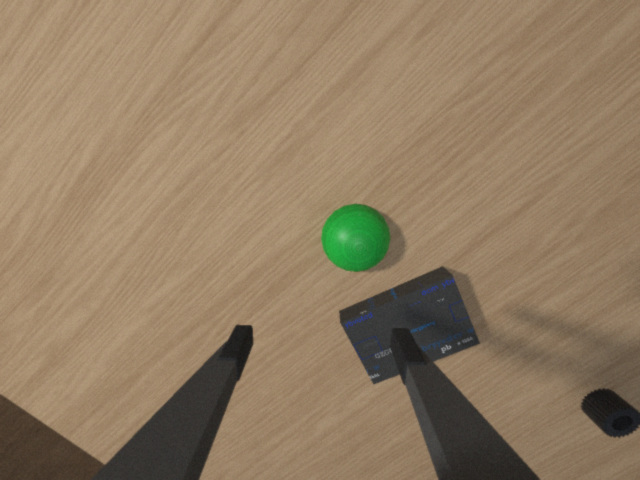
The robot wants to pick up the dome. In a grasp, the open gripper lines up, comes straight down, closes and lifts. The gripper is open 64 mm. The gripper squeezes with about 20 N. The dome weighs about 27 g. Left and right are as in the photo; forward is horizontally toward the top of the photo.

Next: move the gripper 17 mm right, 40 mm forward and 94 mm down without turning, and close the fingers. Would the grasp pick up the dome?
No

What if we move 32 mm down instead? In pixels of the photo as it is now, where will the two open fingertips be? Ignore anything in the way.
[267, 301] and [378, 303]

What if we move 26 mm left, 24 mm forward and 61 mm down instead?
[233, 246] and [331, 248]

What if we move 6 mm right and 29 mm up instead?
[251, 382] and [425, 386]

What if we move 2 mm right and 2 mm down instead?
[257, 332] and [393, 335]

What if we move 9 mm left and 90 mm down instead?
[270, 265] and [353, 266]

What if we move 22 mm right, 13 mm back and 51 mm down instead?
[306, 305] and [405, 307]

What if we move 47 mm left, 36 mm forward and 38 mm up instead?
[64, 304] and [271, 308]

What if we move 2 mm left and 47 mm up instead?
[209, 426] and [418, 432]
